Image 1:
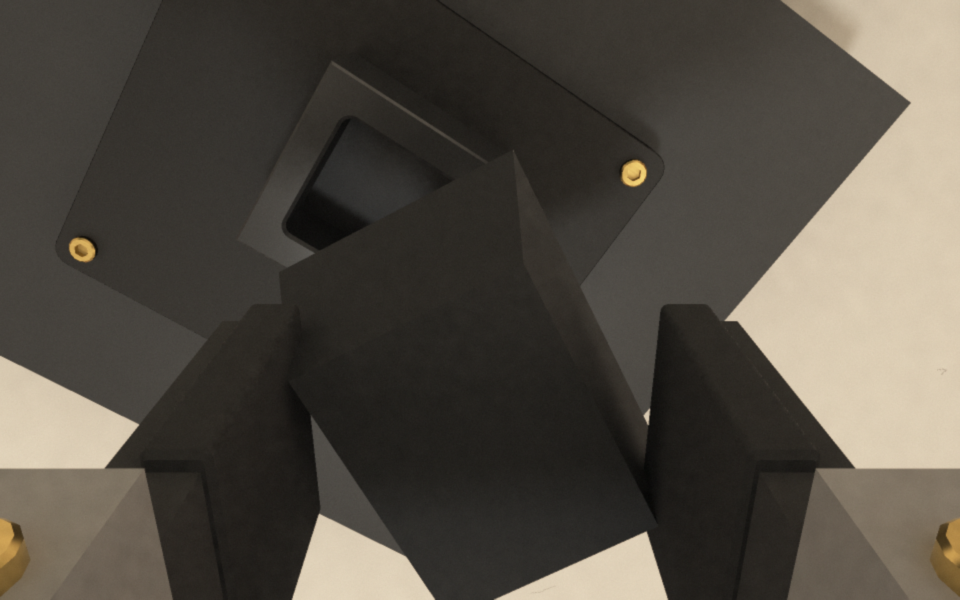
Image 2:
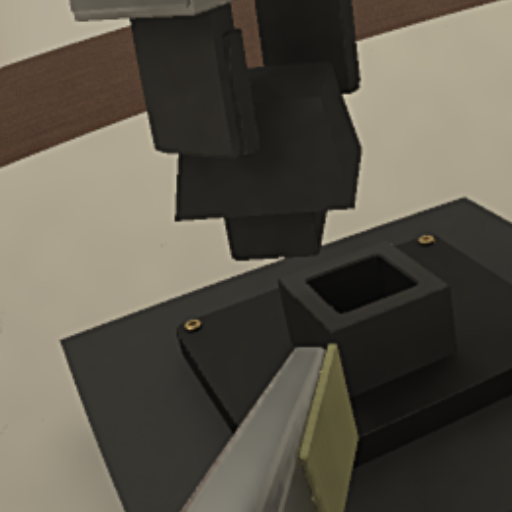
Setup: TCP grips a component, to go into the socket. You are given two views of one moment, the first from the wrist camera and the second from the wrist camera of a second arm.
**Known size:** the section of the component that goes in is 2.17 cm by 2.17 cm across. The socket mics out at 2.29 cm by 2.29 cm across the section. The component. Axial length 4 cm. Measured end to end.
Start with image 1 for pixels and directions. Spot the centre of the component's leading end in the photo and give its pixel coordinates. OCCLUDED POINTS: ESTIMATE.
(469, 314)
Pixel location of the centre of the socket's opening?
(373, 210)
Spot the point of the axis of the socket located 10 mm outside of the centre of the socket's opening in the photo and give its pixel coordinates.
(364, 228)
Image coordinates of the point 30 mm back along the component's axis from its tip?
(478, 408)
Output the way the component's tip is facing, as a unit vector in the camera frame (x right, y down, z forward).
[-0.05, -0.32, 0.95]
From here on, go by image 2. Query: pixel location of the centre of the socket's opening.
(360, 281)
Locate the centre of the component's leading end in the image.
(281, 236)
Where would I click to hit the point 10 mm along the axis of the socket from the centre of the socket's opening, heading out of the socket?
(355, 248)
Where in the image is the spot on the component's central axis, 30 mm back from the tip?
(264, 123)
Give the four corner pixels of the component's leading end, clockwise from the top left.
(247, 219), (325, 213), (318, 255), (233, 261)
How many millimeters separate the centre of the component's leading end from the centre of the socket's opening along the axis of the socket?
20.2 mm
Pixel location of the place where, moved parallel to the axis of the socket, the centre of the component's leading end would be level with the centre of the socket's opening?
(295, 307)
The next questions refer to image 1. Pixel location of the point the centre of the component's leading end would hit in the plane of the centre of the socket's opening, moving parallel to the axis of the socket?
(471, 267)
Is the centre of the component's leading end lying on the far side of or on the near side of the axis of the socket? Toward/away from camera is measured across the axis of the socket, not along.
far side
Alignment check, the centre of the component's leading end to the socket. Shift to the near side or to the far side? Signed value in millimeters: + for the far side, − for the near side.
-5.7
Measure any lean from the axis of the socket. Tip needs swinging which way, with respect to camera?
Toward the camera.
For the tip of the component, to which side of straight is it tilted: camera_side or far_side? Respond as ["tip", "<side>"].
["tip", "far_side"]
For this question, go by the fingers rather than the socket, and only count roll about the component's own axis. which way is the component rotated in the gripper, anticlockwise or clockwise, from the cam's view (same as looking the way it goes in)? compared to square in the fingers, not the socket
anticlockwise
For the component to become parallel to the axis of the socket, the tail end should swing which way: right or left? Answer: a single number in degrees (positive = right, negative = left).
-2
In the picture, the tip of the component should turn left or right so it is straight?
right
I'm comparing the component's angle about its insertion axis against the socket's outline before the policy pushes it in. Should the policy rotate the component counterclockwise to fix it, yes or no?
Yes.
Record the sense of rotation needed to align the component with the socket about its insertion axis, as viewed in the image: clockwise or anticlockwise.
anticlockwise
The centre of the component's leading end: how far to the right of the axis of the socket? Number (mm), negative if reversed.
18.5
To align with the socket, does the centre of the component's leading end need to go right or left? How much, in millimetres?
left, 18.5 mm
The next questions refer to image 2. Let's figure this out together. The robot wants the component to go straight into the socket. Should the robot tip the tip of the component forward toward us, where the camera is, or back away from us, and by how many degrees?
Forward toward us, 4 degrees.
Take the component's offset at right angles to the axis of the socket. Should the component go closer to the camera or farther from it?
Farther
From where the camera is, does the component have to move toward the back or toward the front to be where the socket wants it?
back
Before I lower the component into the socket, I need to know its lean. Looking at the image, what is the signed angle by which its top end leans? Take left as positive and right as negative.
-2°
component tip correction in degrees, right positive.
2
